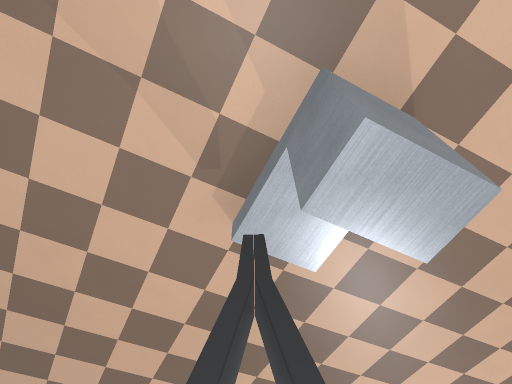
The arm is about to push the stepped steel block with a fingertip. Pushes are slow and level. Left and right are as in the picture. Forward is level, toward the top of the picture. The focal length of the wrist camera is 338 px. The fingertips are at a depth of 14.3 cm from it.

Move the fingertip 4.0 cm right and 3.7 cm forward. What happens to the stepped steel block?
It slides along with almost no turn.

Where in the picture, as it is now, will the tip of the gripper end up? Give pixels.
(362, 177)

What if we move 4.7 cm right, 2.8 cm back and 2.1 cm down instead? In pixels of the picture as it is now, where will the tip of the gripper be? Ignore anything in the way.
(342, 266)

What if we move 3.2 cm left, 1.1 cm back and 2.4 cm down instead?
(190, 238)
